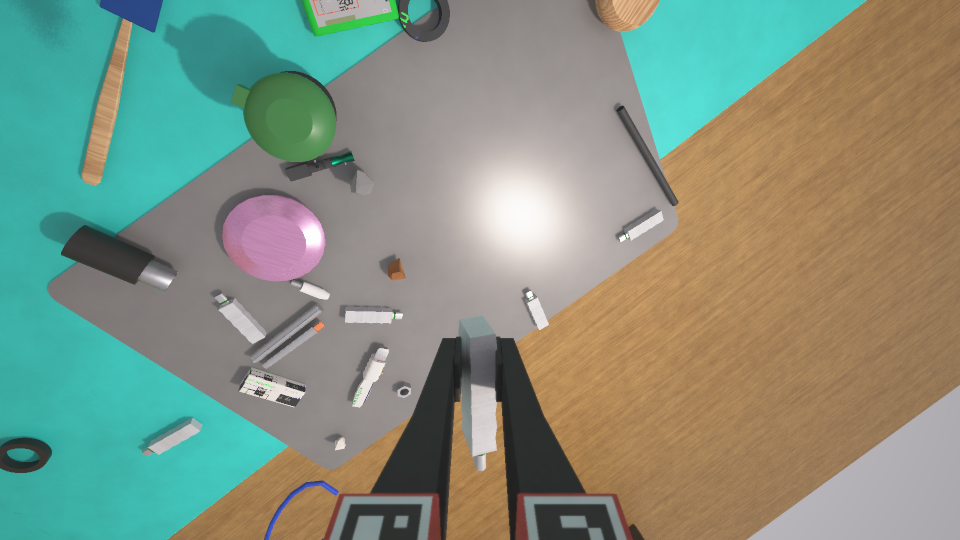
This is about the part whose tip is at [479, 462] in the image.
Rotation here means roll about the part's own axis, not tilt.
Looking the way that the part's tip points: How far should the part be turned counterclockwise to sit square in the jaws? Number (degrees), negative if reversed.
-17

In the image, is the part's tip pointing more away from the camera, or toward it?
away
